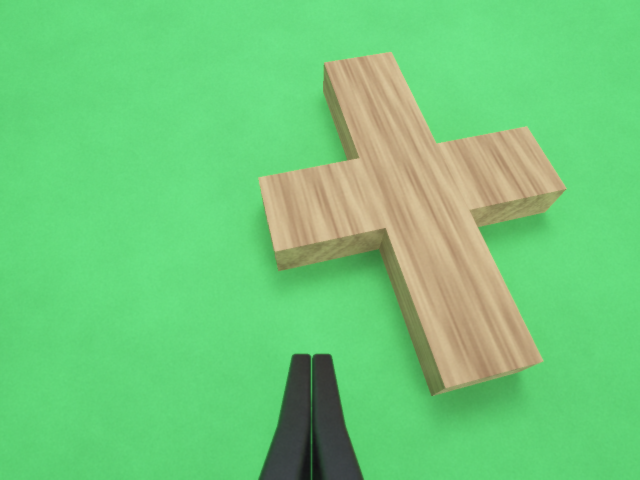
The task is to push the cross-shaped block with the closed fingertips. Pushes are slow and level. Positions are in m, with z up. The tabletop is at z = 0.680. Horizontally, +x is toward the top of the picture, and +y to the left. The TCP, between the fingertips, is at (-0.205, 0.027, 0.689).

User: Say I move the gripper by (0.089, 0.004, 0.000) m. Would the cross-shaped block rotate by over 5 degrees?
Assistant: Yes

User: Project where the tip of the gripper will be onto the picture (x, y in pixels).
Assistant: (303, 145)

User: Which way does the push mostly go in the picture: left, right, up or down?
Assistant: up

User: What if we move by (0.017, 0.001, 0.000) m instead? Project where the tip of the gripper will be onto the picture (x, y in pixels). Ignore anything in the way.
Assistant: (308, 328)

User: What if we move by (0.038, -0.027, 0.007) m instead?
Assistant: (400, 259)
